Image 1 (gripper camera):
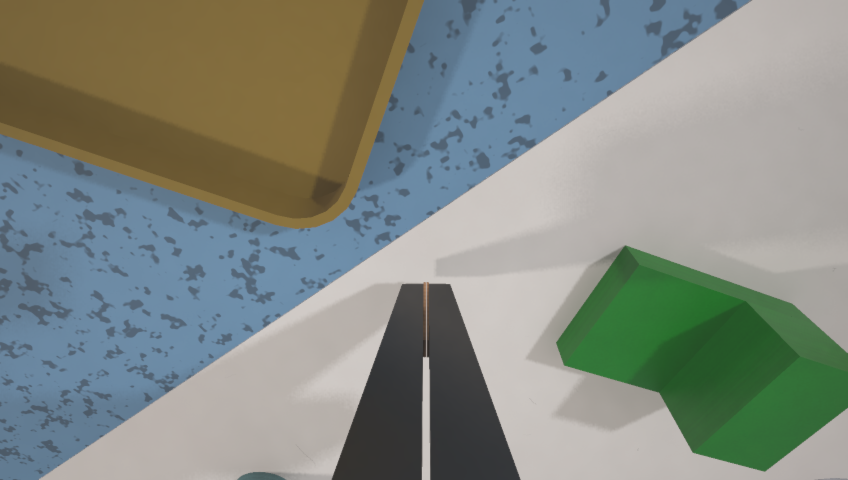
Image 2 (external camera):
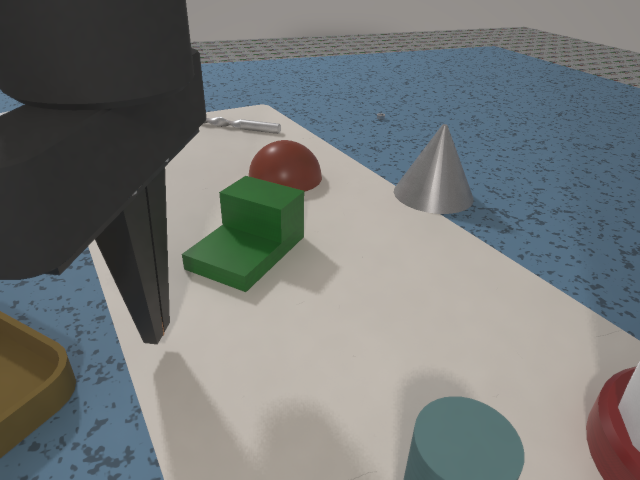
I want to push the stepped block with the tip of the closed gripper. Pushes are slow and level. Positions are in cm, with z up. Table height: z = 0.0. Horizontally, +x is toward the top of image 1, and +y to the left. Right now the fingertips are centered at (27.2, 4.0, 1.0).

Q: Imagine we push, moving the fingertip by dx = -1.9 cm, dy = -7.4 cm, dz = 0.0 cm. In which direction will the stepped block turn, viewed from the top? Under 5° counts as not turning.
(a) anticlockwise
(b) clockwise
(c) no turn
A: c

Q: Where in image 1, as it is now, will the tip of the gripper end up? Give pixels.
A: (621, 330)

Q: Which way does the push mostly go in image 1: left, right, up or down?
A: right

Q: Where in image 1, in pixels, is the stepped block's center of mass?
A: (713, 358)
